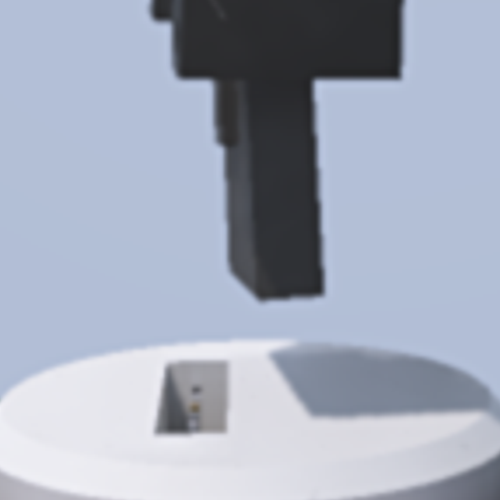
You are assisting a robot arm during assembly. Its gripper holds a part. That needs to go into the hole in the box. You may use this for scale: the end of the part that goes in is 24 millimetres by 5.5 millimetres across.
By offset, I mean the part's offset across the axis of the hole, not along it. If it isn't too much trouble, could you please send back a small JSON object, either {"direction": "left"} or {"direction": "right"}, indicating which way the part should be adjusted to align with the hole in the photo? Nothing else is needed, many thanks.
{"direction": "left"}
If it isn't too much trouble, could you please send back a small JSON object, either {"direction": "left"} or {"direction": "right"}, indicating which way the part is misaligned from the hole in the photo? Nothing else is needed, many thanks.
{"direction": "right"}
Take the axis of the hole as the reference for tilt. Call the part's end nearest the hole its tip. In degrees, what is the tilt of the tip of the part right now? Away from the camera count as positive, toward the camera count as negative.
-5°
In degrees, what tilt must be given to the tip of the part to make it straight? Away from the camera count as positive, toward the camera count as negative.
+5°
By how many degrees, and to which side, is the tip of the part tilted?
2° to the right
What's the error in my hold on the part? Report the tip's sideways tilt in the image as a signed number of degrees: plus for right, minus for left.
2°
